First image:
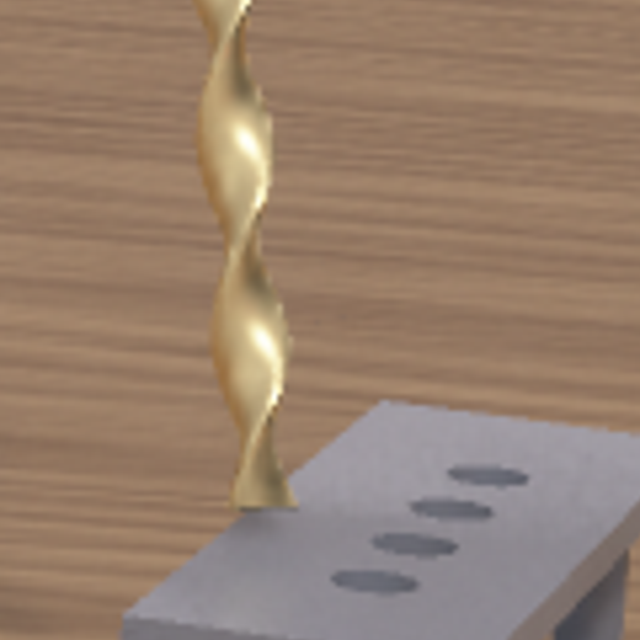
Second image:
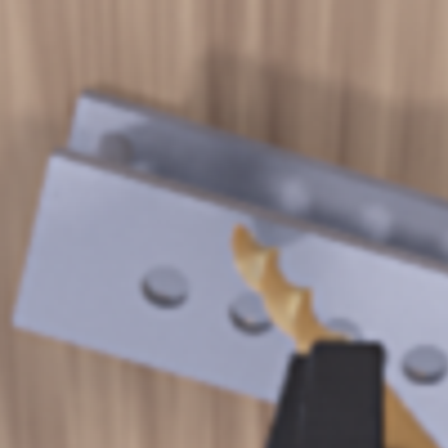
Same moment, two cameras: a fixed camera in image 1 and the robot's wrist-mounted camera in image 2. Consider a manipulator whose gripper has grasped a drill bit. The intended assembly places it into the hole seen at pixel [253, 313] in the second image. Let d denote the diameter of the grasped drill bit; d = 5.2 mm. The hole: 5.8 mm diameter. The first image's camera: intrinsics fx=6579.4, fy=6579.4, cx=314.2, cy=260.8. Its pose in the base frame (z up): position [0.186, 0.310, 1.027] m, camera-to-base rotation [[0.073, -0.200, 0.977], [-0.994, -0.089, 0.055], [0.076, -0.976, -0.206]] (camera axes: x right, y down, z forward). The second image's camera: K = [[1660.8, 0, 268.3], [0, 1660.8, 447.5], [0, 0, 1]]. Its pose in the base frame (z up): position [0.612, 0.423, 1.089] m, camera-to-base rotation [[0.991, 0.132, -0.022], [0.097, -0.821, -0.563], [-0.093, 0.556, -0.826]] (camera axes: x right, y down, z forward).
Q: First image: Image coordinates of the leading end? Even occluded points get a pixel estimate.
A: [262, 508]
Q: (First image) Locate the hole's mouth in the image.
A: [413, 544]
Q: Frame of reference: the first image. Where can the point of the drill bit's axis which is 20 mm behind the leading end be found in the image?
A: [240, 206]
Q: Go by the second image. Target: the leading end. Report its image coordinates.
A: [246, 243]
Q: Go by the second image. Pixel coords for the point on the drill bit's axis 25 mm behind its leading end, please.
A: [306, 321]
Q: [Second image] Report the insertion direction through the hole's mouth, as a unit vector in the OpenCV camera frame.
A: [0.09, -0.56, 0.83]
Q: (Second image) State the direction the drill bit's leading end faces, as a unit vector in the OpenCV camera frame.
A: [-0.25, -0.42, 0.87]
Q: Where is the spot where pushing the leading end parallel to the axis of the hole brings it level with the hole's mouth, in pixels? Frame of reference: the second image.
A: [248, 235]
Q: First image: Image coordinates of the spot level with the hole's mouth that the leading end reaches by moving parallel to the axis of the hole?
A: [260, 536]
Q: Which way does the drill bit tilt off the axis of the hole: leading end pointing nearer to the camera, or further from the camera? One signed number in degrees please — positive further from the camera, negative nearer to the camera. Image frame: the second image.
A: 12
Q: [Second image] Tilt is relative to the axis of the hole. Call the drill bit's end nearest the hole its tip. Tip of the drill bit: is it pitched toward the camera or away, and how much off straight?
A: Away, 12°
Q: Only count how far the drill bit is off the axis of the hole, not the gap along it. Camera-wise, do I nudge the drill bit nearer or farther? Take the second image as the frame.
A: farther
